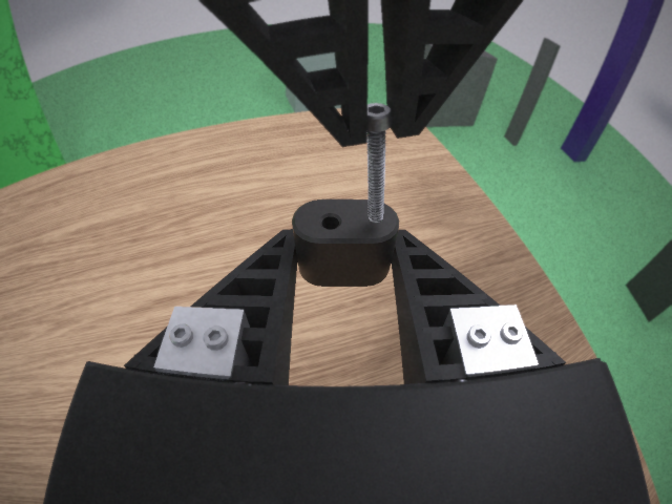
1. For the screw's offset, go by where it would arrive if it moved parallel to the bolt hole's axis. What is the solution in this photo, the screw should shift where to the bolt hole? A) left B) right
A

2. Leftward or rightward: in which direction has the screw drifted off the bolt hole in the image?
Rightward

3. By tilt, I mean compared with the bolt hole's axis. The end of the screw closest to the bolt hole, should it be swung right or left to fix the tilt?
It should be swung left.

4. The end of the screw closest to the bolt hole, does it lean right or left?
It leans right.

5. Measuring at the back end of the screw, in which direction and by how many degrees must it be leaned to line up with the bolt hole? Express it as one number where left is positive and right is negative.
-5°
